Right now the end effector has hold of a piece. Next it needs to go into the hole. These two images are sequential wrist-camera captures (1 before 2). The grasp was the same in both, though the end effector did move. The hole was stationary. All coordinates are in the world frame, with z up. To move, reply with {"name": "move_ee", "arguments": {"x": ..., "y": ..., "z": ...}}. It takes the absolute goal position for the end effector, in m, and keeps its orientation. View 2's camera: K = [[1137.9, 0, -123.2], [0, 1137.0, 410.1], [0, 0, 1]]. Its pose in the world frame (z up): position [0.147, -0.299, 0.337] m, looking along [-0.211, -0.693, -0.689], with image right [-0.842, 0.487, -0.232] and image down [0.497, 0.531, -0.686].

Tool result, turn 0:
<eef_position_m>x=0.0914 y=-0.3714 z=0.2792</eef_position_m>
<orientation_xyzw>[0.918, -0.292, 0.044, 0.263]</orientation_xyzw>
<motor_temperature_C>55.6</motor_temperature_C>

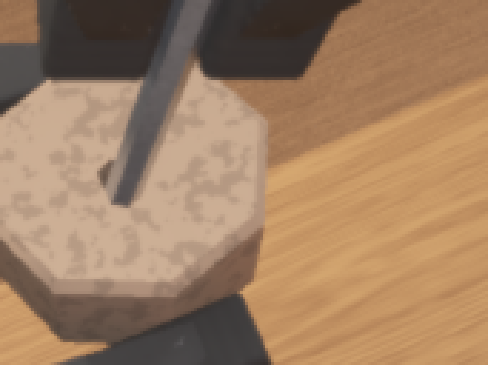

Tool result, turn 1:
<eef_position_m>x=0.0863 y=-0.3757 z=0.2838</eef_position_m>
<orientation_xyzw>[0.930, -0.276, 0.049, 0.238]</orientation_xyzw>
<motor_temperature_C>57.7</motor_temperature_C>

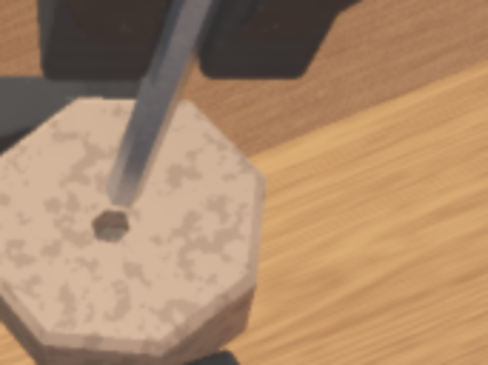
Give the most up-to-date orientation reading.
[0.930, -0.276, 0.049, 0.238]
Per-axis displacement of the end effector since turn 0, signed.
x=-0.0051 y=-0.0043 z=0.0046
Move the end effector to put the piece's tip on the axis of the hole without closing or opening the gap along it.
{"name": "move_ee", "arguments": {"x": 0.0869, "y": -0.3774, "z": 0.2844}}
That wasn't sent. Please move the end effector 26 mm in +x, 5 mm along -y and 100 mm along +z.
{"name": "move_ee", "arguments": {"x": 0.1123, "y": -0.3807, "z": 0.3838}}
